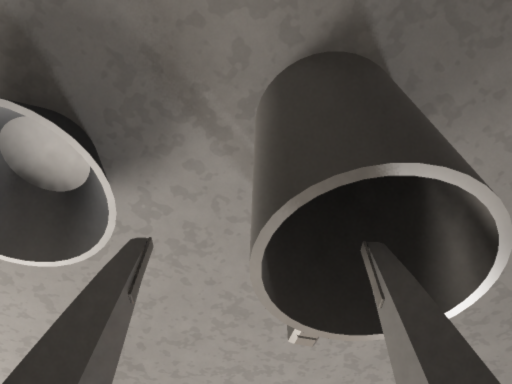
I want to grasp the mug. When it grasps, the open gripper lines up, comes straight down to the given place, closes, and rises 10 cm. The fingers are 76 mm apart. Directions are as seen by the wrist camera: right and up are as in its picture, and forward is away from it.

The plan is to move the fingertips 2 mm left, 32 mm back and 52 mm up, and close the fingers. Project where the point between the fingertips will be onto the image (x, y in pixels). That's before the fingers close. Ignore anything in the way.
(251, 71)

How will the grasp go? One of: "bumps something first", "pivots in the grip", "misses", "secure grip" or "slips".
misses

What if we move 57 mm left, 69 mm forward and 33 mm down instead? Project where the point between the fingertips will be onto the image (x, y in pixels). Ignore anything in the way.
(155, 283)

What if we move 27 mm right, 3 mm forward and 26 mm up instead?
(328, 173)

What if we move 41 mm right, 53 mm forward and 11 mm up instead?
(336, 206)

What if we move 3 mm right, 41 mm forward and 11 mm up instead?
(262, 207)
